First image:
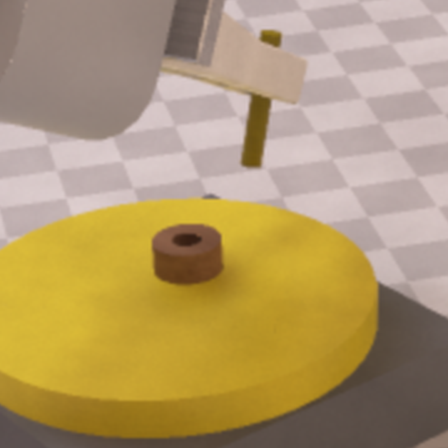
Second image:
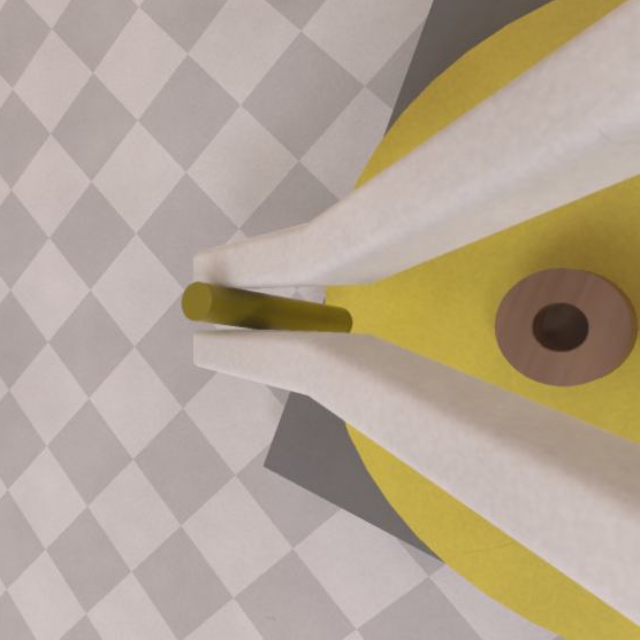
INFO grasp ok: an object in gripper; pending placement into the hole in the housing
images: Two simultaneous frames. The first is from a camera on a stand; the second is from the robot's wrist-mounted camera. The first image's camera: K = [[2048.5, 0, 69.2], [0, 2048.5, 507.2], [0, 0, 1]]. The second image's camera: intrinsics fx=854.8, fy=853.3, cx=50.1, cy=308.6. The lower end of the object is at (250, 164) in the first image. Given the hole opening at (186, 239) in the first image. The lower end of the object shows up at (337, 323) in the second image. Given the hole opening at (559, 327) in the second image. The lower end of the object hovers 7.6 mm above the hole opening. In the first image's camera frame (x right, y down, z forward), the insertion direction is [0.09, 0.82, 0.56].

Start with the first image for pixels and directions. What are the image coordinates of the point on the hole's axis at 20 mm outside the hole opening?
(181, 169)

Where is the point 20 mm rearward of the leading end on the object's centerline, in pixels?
(262, 92)

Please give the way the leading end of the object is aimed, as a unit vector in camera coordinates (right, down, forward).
[-0.11, 0.87, 0.47]

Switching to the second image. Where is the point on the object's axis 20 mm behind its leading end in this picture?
(265, 312)

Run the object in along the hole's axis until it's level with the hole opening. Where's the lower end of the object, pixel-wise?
(353, 323)

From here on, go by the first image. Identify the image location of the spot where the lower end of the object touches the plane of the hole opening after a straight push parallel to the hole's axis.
(252, 190)

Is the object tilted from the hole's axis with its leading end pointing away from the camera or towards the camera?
Towards

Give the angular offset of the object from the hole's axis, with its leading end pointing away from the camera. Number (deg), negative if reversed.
-6.3

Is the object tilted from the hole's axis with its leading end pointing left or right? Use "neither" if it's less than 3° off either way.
Left

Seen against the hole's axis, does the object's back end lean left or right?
Right

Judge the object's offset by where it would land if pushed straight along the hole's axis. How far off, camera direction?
26.3 mm too far from the camera.

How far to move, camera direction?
26.3 mm toward the camera.

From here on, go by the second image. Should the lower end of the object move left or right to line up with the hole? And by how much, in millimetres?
31.9 mm right

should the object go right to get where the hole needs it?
yes

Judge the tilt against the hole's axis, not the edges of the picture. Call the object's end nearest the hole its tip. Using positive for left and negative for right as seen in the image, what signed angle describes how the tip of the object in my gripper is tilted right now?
-11.3°
